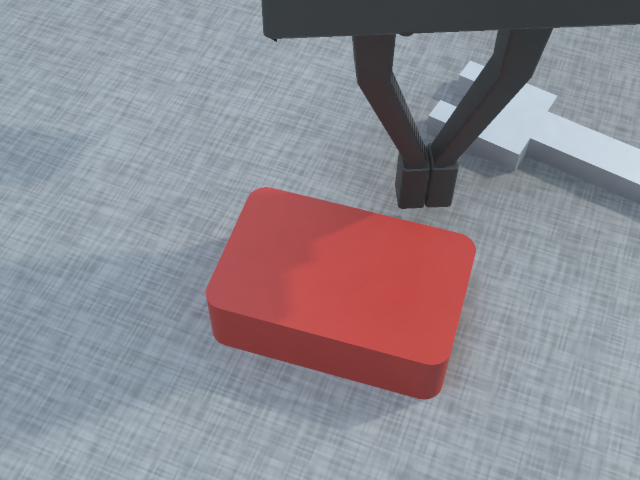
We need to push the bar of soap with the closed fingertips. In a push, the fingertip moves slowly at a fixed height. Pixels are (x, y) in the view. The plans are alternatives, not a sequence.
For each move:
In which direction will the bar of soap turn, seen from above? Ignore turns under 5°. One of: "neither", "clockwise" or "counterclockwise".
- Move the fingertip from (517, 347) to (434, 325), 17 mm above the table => neither
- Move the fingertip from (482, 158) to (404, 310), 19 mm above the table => clockwise
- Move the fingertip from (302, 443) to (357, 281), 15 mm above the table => counterclockwise
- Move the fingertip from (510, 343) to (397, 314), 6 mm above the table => neither
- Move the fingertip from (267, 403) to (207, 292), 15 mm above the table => clockwise
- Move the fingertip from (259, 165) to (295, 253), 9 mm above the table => counterclockwise
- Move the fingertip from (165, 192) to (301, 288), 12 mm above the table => counterclockwise
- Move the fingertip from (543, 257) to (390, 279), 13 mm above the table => neither
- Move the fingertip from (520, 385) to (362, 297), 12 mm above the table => neither
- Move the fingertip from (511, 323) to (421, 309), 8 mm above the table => neither
